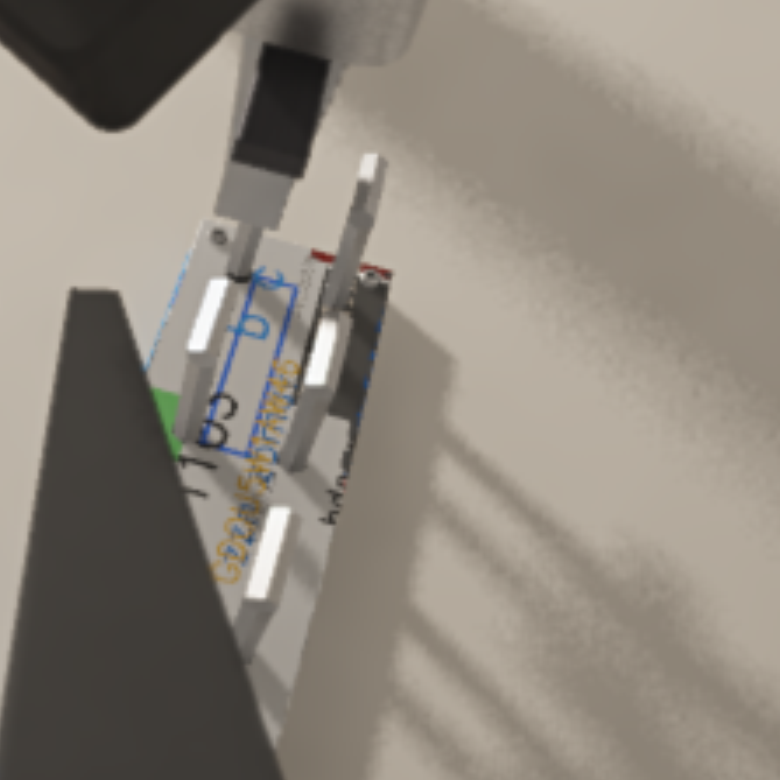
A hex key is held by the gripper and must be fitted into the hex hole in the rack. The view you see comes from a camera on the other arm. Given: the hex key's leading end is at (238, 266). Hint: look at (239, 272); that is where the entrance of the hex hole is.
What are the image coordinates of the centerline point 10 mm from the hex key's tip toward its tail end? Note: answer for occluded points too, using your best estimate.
(245, 245)
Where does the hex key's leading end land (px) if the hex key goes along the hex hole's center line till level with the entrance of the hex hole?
(238, 270)
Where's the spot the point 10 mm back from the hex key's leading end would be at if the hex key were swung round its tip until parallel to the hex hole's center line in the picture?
(244, 242)
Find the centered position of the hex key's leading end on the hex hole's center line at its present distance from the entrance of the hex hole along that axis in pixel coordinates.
(240, 269)
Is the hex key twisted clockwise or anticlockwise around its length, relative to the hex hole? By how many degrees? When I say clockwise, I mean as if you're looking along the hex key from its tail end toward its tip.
Can't tell exactly from this view: probably between 9.0° clockwise and 28.0° anticlockwise. I'd look again from closer, or from another side.
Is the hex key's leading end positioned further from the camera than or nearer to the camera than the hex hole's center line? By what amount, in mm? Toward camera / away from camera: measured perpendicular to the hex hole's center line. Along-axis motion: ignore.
0.6 mm further
